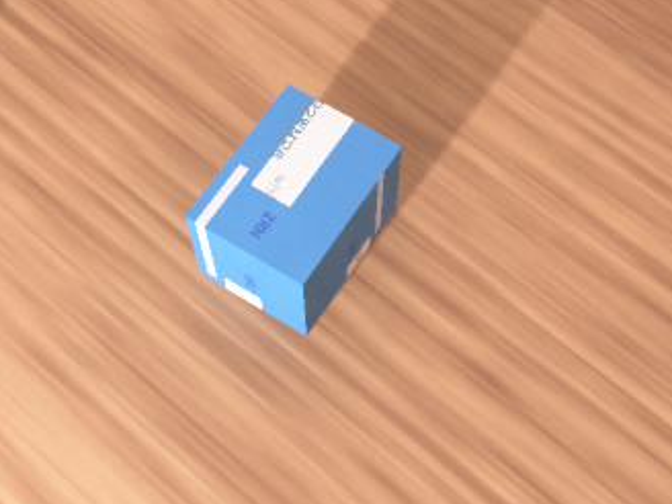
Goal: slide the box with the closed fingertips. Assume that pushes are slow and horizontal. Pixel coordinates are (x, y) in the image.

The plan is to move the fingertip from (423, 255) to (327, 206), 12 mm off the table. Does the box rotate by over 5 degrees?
Yes
